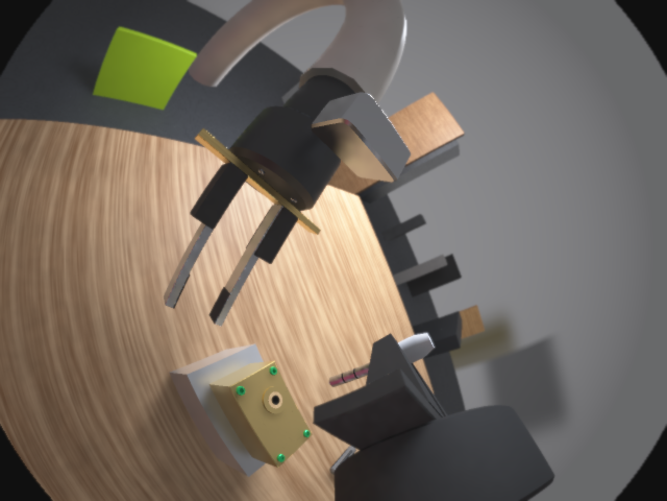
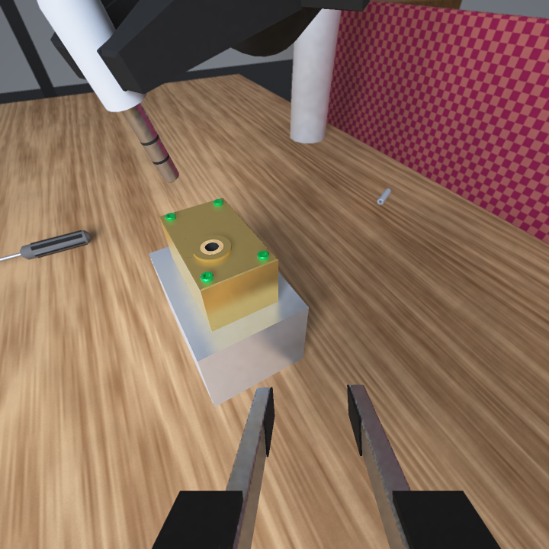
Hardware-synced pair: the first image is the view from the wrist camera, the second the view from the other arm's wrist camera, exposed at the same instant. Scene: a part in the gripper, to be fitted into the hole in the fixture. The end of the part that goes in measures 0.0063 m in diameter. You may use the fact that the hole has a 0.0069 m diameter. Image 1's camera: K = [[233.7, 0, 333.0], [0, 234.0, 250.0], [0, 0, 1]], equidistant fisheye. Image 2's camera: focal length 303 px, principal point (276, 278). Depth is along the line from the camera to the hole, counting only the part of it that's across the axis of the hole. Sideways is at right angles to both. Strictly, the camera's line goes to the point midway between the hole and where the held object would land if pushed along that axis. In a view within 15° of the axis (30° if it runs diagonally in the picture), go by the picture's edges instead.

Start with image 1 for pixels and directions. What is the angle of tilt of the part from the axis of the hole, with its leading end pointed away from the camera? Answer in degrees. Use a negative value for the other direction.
-9
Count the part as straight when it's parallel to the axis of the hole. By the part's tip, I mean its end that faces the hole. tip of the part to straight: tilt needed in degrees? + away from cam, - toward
+9°
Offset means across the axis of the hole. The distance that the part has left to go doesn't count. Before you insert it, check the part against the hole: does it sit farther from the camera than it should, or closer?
Farther
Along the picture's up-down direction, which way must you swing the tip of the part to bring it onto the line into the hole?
Upward
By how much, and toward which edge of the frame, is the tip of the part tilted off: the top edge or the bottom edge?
13° toward the bottom edge
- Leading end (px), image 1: (330, 382)
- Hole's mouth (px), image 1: (275, 400)
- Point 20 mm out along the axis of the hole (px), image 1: (295, 401)
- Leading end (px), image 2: (172, 178)
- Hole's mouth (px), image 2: (211, 246)
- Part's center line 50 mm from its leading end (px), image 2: (77, 14)
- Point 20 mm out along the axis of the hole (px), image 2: (205, 213)
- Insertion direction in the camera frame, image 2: [0.00, 0.70, 0.72]
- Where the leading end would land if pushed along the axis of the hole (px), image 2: (194, 261)
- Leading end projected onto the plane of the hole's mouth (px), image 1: (282, 384)
